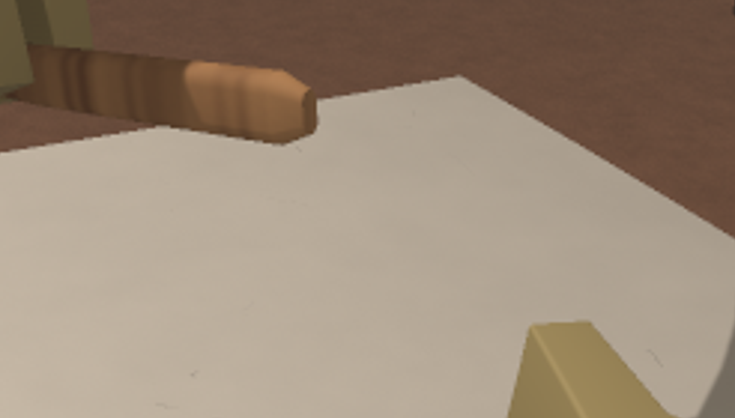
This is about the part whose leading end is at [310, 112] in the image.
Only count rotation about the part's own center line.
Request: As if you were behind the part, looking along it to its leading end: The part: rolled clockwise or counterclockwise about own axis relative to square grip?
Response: clockwise
